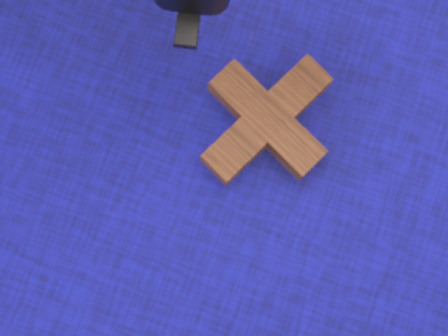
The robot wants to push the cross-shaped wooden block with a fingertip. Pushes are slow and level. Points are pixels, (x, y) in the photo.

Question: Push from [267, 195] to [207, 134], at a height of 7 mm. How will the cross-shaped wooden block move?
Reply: It slides, and turns clockwise by about 40° (seen from above).
